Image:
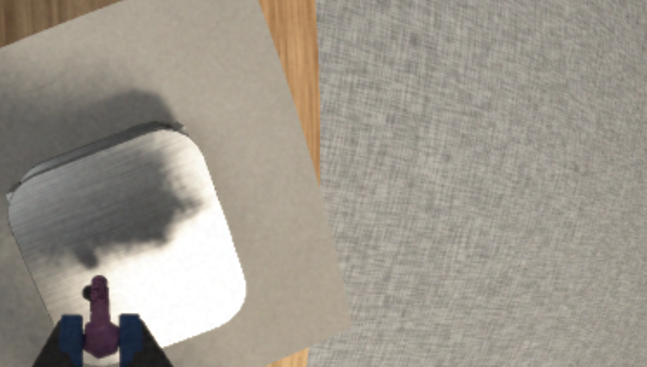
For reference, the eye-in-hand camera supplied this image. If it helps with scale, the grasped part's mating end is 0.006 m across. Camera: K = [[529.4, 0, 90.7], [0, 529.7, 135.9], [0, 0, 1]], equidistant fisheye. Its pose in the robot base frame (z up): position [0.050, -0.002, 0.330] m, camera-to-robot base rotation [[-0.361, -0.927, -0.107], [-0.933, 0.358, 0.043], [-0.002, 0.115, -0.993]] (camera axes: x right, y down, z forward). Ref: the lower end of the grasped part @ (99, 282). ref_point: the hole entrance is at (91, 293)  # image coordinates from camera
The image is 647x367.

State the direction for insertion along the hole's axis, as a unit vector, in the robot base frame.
[0.00, 0.00, -1.00]
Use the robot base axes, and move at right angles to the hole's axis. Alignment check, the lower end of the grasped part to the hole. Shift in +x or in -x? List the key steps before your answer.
Move right ≈ -2.7 mm, along [-0.35, -0.94, 0.00]
Move away from the camera ≈ 7.5 mm, along [-0.94, 0.35, 0.00]
x: -2.7 × -0.35 + 7.5 × -0.94 = -6.1 mm
So: -x
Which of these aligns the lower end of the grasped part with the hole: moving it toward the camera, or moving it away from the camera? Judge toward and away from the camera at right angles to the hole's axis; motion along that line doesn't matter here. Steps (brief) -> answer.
Leading end at (99, 282), hole at (91, 293)
Gap along the axis ≈ 8.6 mm
Pushed straight in, it lands at (99, 273)
Its miss has a component of 19.6 px toward the camera
Scale that way ≈ 2.61 px/mm
Offset = 19.6 / 2.61 = 7.5 mm
So: Away
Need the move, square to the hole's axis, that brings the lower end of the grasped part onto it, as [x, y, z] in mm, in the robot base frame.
[-6.1, 5.2, 0.0]
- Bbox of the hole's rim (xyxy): [82, 284, 100, 301]
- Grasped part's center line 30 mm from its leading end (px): (100, 326)
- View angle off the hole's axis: 24°
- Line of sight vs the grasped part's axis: 25°
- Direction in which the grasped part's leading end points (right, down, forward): [0.00, -0.16, 0.99]
